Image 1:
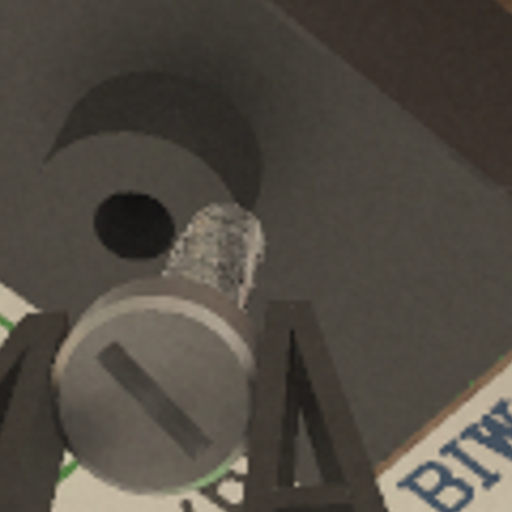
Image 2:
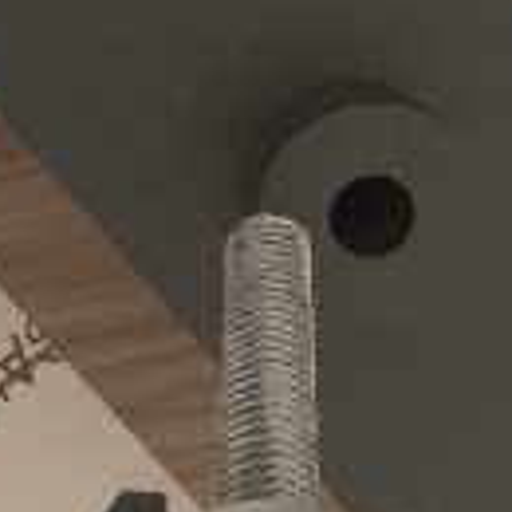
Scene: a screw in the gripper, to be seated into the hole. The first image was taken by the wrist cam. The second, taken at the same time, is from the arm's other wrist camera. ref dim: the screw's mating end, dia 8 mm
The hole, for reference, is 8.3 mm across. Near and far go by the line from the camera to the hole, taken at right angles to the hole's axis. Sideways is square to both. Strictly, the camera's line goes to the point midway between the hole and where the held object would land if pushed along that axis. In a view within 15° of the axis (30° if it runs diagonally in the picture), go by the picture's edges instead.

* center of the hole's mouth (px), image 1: [134, 226]
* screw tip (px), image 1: [225, 241]
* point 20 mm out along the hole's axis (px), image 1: [87, 338]
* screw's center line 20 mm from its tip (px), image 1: [201, 294]
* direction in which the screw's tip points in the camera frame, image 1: [-0.04, -0.18, 0.98]
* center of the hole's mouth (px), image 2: [372, 217]
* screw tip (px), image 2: [267, 248]
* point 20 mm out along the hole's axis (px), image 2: [417, 279]
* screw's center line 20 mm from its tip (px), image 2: [267, 383]
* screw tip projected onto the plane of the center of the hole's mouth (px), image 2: [258, 229]
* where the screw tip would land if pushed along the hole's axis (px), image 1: [236, 207]
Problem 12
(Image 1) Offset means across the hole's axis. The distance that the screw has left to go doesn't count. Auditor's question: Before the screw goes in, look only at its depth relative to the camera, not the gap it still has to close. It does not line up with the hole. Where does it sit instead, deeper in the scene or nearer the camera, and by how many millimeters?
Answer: Nearer the camera, 6.2 mm
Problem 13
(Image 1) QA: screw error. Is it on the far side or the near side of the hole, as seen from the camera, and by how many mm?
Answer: Near side, 6.2 mm
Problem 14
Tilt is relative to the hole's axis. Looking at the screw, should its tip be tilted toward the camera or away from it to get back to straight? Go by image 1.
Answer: toward
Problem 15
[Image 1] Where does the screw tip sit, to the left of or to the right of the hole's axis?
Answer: right
